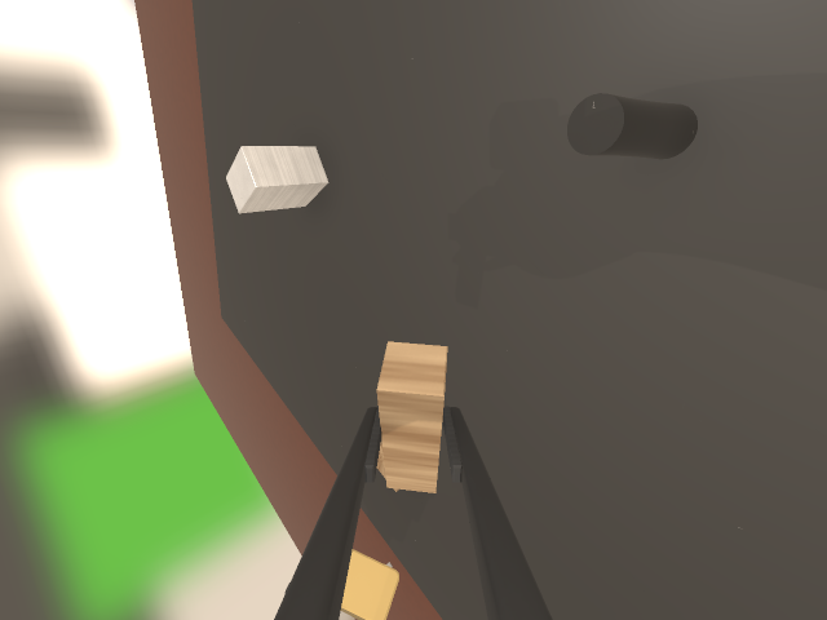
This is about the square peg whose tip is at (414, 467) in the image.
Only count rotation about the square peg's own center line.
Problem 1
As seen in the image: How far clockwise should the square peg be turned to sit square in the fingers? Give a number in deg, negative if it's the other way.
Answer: -6.6

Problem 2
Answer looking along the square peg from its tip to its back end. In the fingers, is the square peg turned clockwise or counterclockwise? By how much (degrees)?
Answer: 6.6° counterclockwise

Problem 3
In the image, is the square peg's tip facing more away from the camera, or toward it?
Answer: away

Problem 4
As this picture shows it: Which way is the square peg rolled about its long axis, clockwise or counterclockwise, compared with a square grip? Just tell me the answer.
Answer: clockwise

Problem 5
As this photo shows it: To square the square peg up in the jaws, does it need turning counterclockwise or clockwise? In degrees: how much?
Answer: 6.6° counterclockwise
